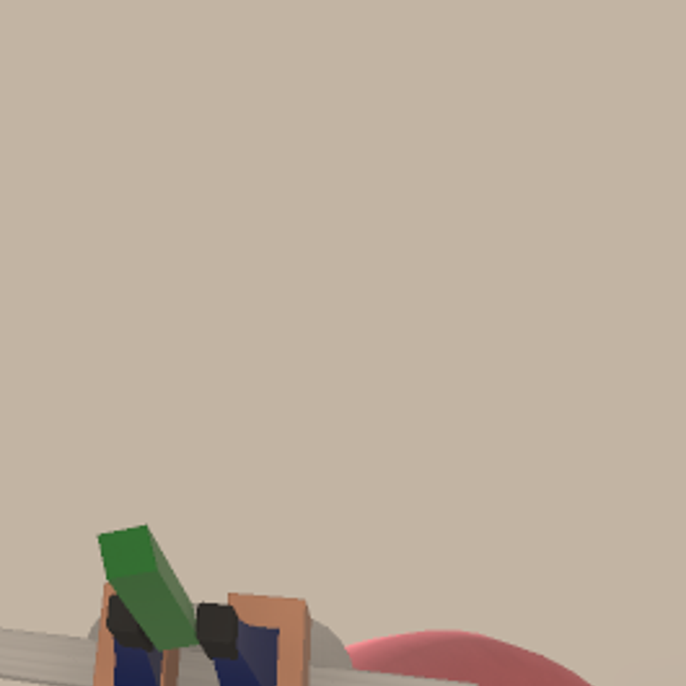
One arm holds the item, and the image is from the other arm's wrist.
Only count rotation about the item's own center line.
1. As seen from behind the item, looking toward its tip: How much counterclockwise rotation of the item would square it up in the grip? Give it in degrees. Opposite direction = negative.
17
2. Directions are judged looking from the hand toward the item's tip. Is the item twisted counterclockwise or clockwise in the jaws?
clockwise
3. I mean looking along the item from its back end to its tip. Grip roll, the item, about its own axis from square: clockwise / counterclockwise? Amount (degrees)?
clockwise, 17°
